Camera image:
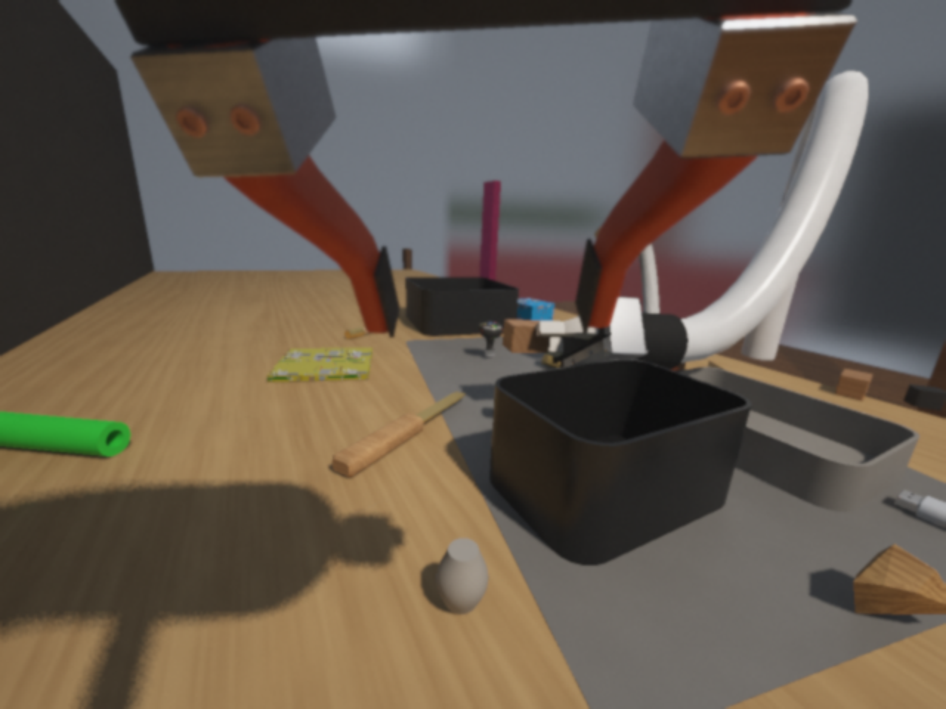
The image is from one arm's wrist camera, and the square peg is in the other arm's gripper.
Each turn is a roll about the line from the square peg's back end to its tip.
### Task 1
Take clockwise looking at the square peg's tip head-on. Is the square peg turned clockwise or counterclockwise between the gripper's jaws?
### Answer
Clockwise
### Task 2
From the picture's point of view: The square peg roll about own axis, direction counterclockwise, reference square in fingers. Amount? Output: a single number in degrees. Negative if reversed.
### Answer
-31
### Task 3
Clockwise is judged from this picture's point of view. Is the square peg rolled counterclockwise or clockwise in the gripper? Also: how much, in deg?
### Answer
31° clockwise
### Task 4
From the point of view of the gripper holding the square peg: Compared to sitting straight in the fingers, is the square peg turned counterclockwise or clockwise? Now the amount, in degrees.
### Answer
31° counterclockwise
